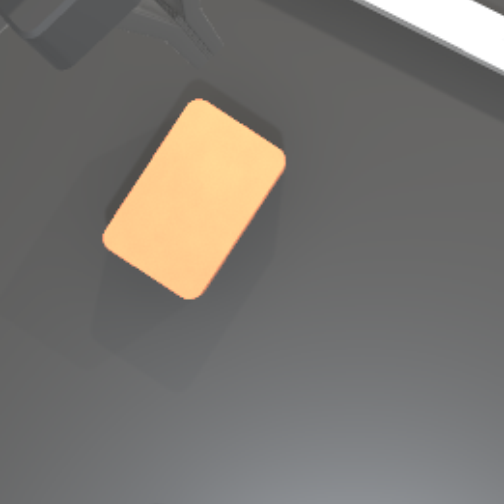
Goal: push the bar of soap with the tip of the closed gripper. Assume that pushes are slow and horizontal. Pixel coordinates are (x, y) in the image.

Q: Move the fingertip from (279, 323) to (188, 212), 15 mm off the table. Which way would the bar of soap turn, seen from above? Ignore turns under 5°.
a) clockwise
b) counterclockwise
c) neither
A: a
